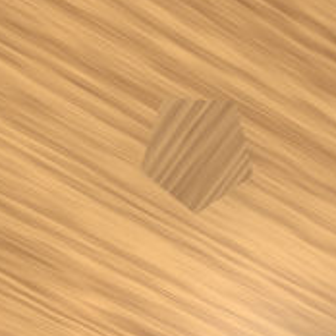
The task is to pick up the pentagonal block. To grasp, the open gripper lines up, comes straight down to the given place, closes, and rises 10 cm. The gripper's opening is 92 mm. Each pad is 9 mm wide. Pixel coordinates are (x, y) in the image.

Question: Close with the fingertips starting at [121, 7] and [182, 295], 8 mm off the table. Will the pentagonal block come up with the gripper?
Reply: No
